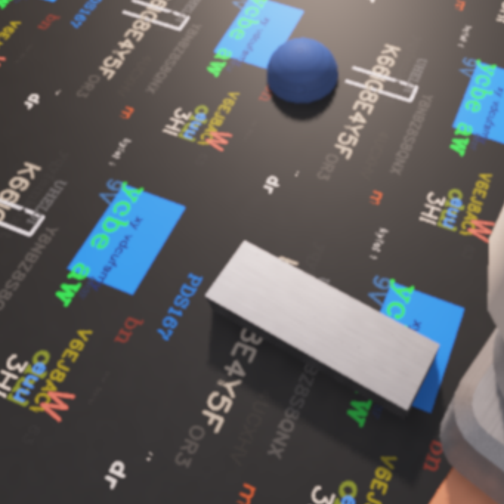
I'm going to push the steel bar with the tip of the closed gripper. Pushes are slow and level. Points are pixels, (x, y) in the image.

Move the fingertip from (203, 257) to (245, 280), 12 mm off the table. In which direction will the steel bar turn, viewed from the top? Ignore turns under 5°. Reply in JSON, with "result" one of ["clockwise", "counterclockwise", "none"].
{"result": "none"}

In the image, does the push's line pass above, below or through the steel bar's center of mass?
Through it

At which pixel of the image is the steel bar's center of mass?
(321, 326)

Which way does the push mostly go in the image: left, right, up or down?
right
